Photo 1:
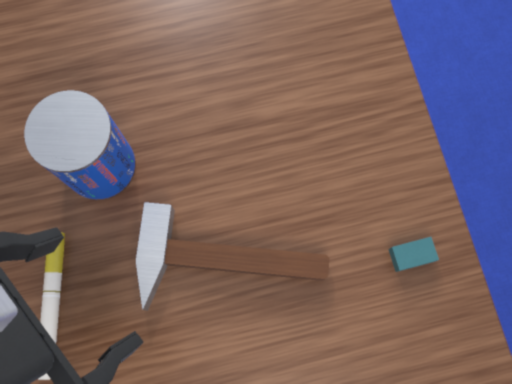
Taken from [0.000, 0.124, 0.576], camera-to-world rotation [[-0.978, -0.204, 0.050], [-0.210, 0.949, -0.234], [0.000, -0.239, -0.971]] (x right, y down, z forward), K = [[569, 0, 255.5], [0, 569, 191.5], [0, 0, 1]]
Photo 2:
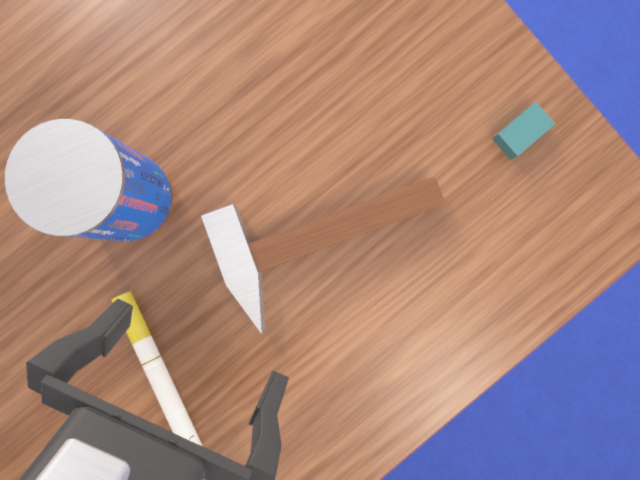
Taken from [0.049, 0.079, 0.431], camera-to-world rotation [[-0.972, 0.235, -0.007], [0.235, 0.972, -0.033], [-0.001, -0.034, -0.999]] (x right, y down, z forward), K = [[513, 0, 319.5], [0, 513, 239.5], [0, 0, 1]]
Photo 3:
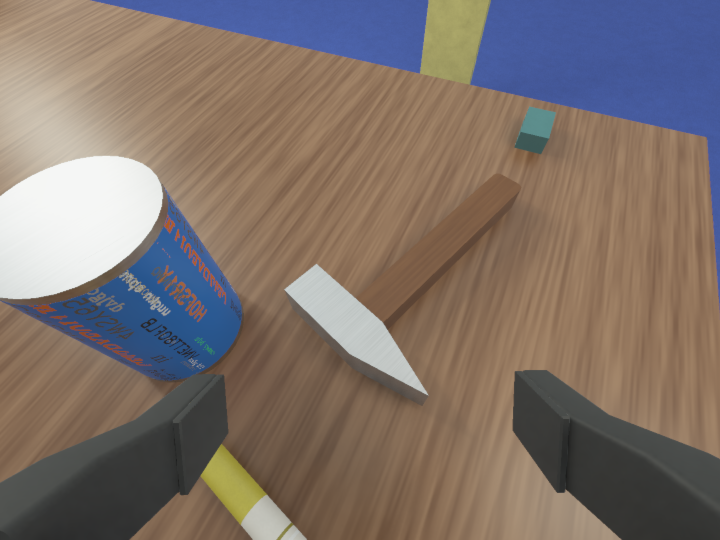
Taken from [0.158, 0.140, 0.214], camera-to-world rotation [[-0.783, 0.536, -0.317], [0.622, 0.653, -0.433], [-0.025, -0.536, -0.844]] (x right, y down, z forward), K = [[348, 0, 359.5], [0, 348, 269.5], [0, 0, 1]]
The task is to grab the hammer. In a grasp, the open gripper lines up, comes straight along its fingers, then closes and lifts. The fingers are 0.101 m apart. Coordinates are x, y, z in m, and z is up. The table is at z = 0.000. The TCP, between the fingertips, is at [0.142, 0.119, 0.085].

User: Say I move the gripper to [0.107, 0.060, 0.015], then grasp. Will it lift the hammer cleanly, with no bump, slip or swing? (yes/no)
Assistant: no
